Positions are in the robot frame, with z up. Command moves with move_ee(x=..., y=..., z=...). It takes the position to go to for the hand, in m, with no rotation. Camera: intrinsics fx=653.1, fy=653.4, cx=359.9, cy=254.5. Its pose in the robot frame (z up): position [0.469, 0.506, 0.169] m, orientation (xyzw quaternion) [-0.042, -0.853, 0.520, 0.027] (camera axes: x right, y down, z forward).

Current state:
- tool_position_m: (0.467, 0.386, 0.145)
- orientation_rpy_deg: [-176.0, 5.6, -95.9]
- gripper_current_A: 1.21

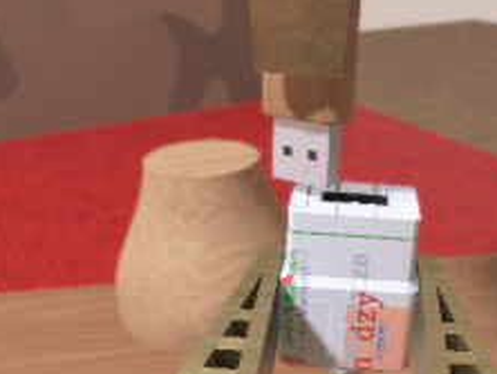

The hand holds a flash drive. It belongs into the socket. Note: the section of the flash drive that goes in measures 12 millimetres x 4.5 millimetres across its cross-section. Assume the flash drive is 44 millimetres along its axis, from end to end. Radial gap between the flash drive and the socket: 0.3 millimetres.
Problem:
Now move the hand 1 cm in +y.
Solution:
move_ee(x=0.467, y=0.396, z=0.145)
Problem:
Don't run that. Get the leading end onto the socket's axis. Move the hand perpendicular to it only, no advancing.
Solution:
move_ee(x=0.457, y=0.387, z=0.144)
